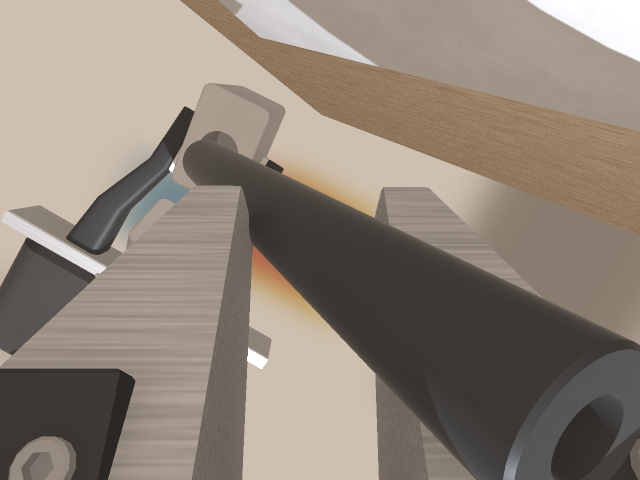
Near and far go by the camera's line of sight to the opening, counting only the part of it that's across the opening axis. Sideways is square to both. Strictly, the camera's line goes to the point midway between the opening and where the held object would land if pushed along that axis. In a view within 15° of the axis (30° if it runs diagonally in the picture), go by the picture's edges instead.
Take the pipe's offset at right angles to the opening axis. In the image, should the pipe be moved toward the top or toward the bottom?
Top
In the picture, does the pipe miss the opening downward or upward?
It misses downward in the picture.
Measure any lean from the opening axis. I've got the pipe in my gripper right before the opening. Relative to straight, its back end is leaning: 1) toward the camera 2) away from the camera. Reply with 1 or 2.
1
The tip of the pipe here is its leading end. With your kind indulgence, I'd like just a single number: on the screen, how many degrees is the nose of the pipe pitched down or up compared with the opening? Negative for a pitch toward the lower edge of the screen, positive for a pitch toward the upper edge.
+12°
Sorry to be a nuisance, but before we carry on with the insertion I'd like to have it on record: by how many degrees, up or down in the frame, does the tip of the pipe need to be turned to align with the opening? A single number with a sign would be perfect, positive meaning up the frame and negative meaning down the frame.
-12°
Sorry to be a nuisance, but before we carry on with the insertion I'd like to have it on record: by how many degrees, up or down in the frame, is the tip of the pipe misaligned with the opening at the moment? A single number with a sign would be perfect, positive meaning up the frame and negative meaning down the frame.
+12°
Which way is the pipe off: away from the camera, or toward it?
toward
